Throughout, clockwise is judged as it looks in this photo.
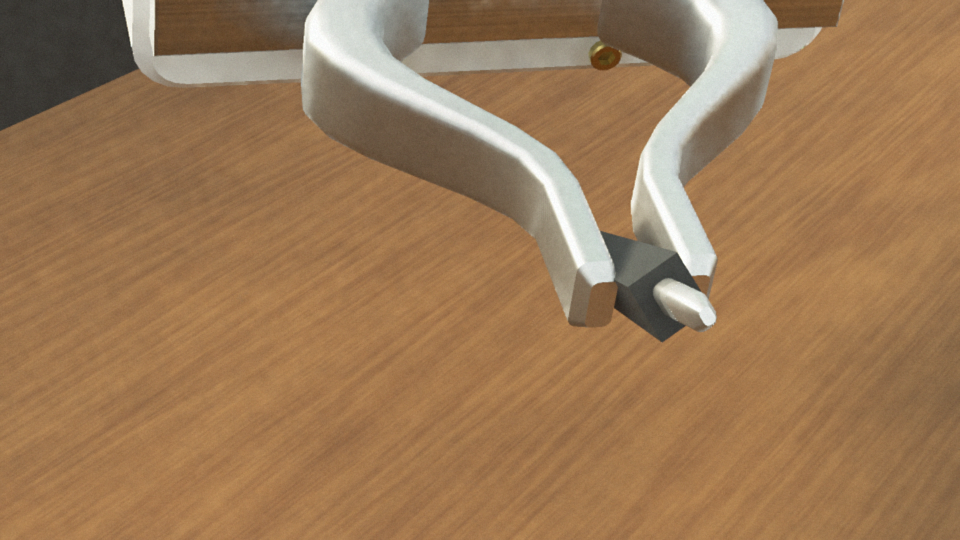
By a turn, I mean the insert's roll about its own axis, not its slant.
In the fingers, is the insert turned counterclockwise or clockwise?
Counterclockwise
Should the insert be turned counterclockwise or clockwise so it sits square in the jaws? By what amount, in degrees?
Clockwise, 31 degrees
